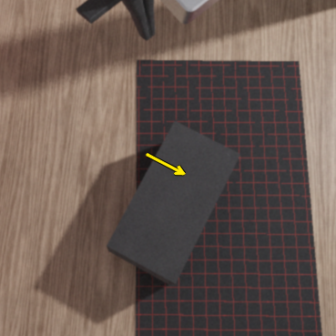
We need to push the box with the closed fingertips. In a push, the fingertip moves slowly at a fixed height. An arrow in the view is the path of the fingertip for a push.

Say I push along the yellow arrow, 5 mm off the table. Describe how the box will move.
It slides, and turns clockwise by about 20° (seen from above).
